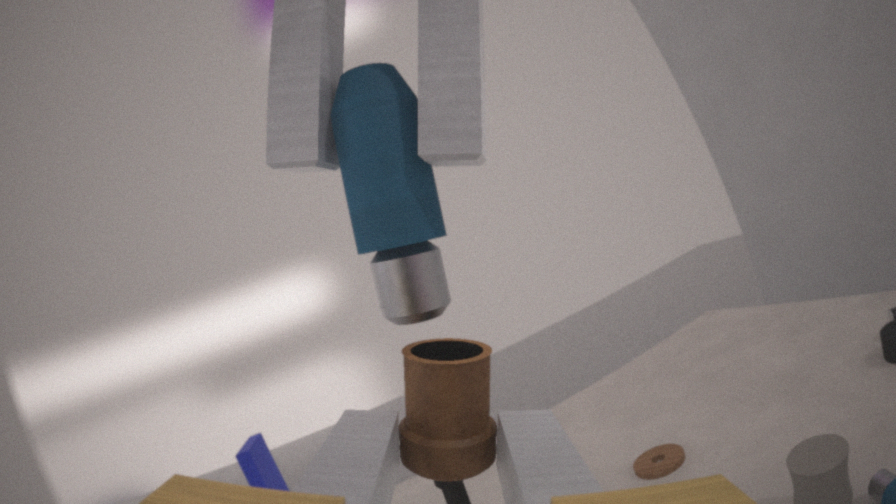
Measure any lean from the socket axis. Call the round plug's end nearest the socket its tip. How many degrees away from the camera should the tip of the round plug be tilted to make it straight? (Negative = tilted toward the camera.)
1.8°
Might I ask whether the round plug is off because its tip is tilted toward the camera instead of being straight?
Yes
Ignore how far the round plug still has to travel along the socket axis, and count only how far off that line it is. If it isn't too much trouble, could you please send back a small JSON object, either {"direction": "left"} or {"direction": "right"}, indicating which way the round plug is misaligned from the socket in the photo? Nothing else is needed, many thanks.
{"direction": "left"}
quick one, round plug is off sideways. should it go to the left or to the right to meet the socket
to the right
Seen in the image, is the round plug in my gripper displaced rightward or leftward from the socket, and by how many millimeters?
Leftward, 5.2 mm
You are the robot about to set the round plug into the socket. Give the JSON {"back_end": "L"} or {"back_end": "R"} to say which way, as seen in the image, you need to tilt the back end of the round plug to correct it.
{"back_end": "R"}
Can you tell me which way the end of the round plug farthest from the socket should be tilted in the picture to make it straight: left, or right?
Right
